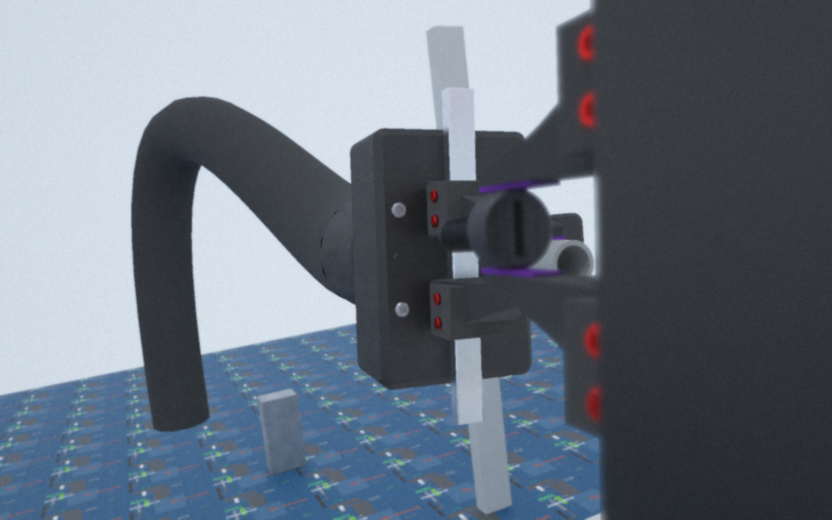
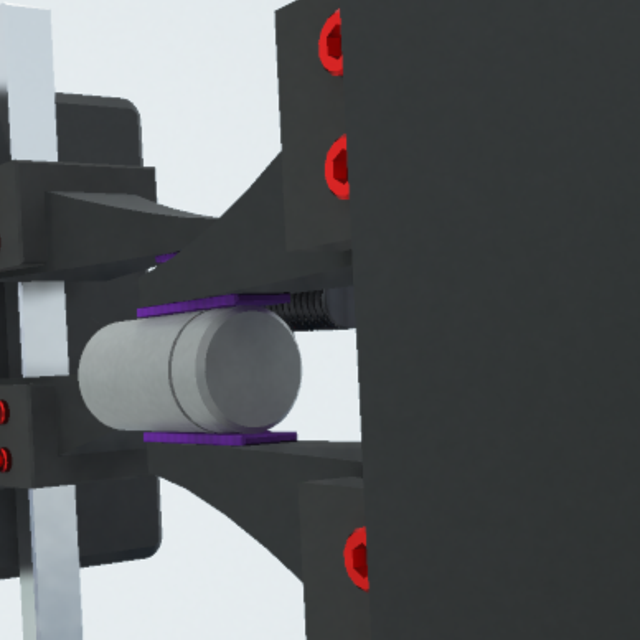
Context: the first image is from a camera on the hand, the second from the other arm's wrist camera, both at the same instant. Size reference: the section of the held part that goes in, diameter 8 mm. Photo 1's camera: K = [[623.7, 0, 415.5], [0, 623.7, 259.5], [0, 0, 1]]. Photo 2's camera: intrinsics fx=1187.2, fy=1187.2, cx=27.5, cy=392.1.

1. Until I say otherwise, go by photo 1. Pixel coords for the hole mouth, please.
(573,264)

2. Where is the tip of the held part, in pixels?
(453,235)

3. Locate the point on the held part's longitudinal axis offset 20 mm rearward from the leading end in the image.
(491,231)

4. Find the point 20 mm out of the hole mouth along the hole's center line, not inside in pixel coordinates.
(625,267)

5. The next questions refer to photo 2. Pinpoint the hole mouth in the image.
(126,375)

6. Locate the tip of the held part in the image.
(350,298)

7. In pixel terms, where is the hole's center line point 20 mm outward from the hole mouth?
(48,379)

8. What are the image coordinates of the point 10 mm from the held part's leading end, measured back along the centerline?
(299,301)

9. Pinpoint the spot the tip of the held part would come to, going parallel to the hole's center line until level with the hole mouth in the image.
(351,297)

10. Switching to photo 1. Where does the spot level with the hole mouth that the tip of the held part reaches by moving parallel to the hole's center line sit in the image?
(453,235)

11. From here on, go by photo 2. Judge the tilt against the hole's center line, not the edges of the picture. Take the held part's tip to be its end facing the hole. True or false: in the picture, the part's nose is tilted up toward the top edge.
False

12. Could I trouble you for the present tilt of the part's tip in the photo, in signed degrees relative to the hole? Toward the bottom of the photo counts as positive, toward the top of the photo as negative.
+2°

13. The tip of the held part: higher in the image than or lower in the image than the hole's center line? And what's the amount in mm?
7 mm higher

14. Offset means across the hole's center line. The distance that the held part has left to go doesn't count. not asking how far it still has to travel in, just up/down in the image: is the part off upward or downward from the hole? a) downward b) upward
b

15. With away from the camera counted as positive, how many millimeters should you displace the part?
-33 mm
